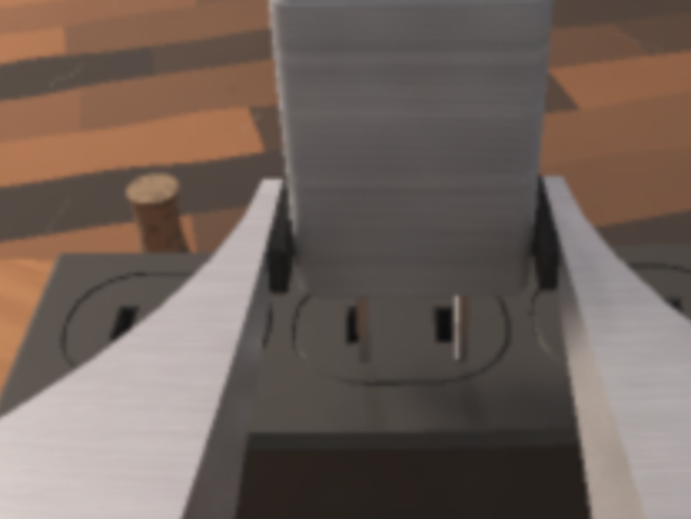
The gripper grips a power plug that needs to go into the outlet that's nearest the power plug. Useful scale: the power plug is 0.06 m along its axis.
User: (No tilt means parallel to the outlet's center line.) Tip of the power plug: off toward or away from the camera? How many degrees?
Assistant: Away, 7°
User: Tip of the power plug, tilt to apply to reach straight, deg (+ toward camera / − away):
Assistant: 7°
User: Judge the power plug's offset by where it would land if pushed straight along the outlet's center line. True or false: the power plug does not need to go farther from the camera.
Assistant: False
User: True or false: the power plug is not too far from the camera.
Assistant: True
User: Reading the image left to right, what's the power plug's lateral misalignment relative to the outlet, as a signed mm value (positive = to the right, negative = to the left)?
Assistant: +1.6 mm
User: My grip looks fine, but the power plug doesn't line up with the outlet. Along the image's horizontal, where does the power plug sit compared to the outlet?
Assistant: To the right of it.
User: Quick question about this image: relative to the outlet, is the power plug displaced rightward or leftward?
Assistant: It's displaced rightward.
